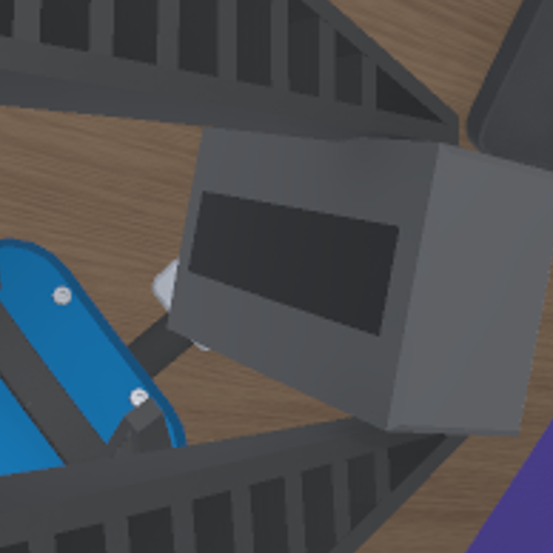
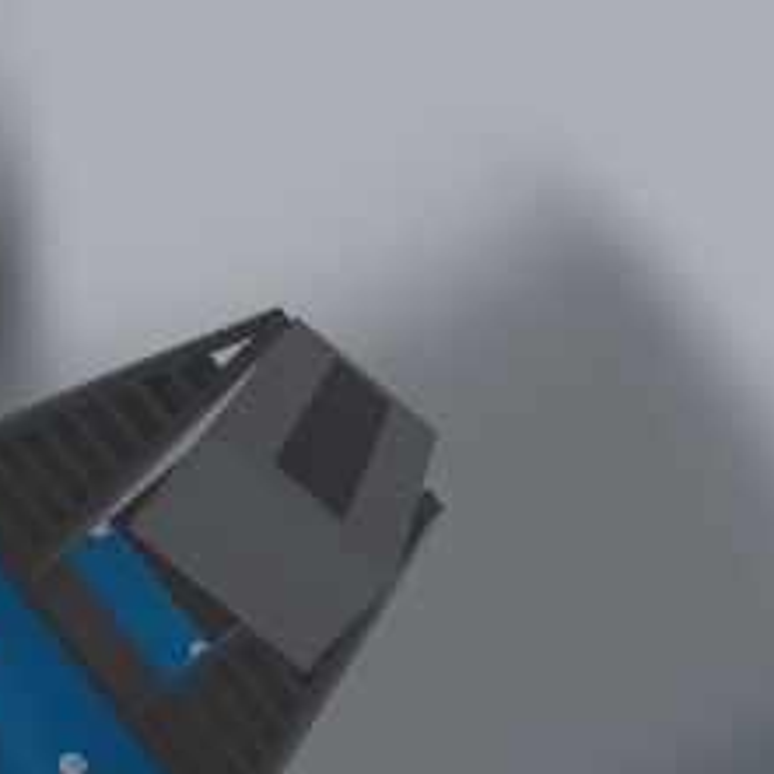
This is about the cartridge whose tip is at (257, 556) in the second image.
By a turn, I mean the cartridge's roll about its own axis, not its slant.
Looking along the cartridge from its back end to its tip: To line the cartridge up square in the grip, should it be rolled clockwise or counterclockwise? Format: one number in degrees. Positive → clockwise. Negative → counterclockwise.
-9
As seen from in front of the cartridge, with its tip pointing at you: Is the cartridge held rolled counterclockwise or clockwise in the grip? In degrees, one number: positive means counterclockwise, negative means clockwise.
9
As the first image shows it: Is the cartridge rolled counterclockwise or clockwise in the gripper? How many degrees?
clockwise, 9 degrees
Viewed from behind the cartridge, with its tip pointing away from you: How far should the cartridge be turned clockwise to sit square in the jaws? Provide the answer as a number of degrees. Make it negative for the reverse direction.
-9
